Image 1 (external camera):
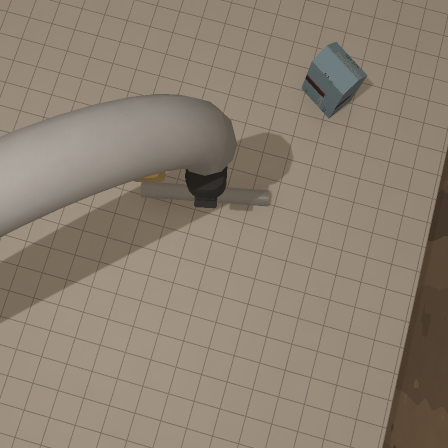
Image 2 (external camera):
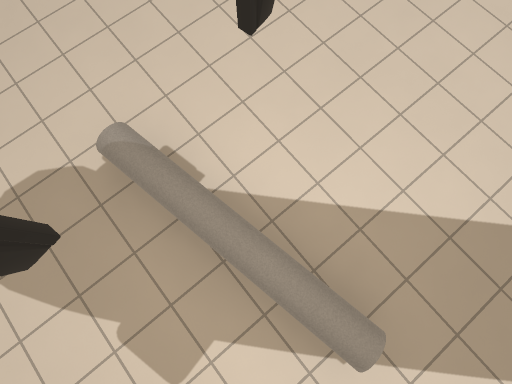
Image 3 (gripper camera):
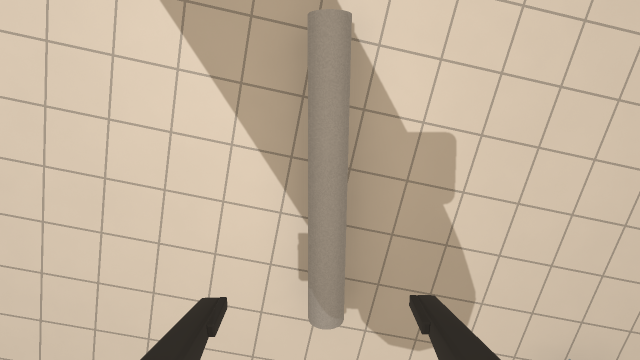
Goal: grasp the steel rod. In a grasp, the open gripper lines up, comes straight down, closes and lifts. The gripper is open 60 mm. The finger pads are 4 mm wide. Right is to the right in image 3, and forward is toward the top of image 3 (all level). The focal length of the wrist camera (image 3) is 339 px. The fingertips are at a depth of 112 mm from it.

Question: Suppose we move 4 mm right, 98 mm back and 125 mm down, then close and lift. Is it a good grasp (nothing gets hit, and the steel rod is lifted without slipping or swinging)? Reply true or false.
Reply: false

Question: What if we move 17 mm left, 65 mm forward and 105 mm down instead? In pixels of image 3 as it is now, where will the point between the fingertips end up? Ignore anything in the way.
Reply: (288, 97)
